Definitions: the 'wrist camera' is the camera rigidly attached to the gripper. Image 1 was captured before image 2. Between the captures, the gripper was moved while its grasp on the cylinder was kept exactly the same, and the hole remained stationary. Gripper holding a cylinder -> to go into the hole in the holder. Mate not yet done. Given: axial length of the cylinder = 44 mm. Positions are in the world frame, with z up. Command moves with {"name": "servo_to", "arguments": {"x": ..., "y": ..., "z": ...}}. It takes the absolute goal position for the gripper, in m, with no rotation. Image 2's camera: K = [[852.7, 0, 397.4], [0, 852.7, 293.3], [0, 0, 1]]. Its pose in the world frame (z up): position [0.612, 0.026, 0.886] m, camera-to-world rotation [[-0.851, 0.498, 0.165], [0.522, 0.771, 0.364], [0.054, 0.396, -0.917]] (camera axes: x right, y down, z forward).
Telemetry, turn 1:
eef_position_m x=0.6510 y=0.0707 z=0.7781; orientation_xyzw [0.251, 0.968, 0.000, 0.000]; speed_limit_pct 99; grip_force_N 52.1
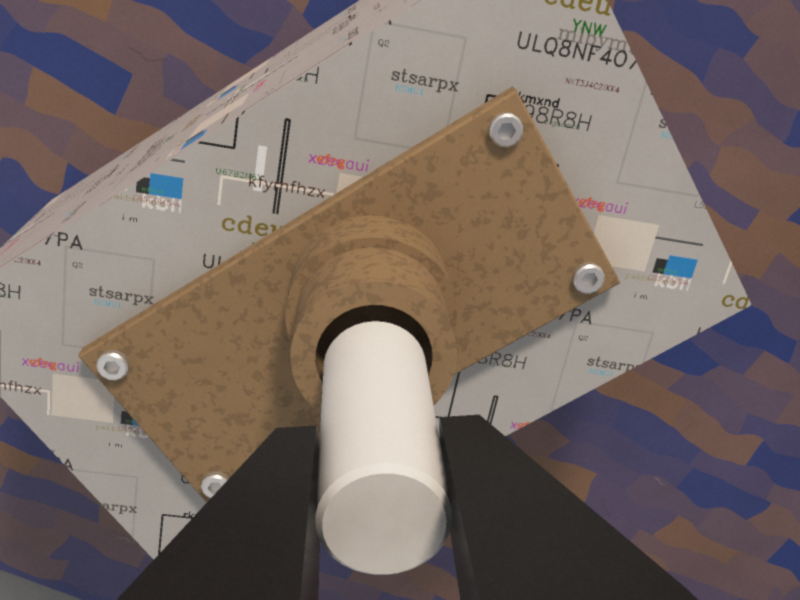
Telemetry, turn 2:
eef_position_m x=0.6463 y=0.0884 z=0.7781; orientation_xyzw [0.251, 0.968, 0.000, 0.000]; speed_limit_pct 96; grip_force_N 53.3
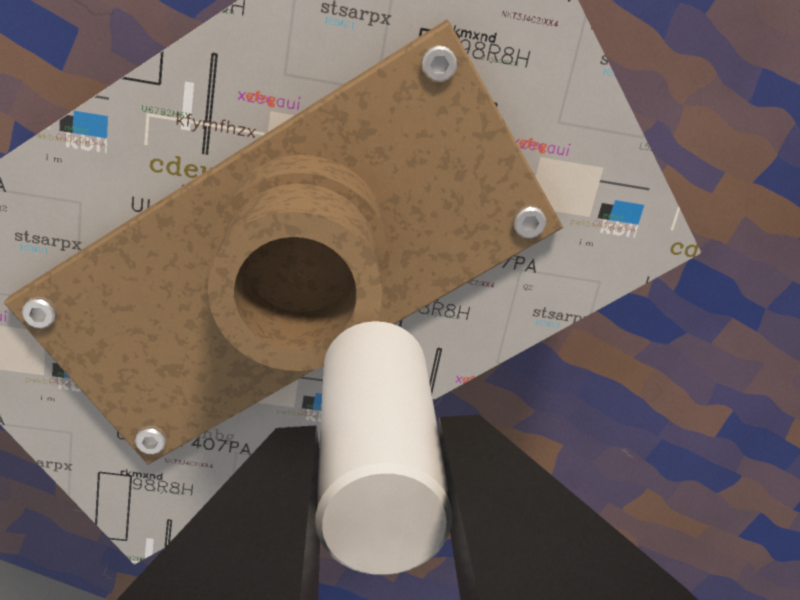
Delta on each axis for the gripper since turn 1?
x=-0.0047 y=0.0177 z=0.0000
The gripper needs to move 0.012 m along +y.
{"name": "servo_to", "arguments": {"x": 0.6463, "y": 0.1004, "z": 0.7781}}
